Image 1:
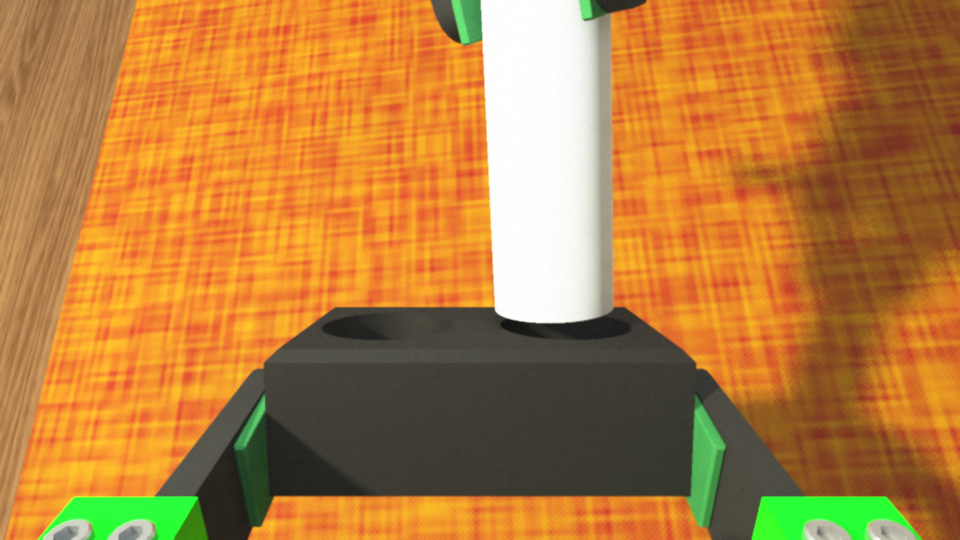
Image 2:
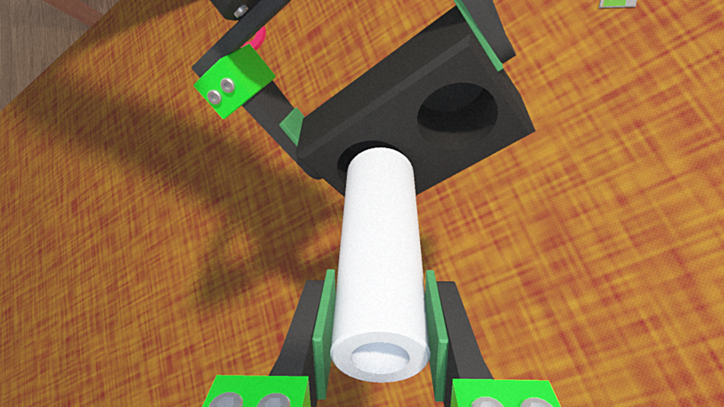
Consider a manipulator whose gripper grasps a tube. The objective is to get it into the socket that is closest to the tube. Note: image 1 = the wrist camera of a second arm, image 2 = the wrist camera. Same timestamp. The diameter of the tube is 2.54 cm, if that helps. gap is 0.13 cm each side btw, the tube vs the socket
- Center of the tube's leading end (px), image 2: (380, 175)
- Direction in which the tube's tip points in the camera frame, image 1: [0.05, 0.98, 0.18]
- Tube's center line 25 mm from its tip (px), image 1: (550, 190)
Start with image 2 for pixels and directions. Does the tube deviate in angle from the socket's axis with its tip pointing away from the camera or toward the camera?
Away
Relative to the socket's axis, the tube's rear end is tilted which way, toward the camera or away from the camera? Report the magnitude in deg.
4.7 degrees toward
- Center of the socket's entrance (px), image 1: (565, 324)
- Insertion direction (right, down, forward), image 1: [0.00, 0.99, 0.12]
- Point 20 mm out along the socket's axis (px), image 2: (372, 205)
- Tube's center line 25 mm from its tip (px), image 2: (380, 219)
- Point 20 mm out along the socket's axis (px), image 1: (566, 231)
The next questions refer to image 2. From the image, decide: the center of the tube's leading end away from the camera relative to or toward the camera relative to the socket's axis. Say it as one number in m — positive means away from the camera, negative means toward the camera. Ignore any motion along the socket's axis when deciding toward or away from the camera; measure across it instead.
0.0001
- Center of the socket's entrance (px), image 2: (372, 169)
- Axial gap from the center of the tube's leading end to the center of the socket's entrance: 0.0036 m
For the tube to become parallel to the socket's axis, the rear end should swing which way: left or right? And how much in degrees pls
0.2 degrees right
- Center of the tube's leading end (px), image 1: (553, 306)
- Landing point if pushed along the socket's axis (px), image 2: (380, 169)
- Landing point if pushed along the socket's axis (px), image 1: (553, 322)
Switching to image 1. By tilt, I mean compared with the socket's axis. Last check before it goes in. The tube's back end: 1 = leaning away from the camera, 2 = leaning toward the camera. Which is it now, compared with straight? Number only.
2
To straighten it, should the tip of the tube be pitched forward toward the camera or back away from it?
The tip should be pitched forward toward the camera.
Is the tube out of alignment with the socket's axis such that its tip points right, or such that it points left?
Right
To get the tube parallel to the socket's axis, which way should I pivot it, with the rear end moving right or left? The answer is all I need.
Right
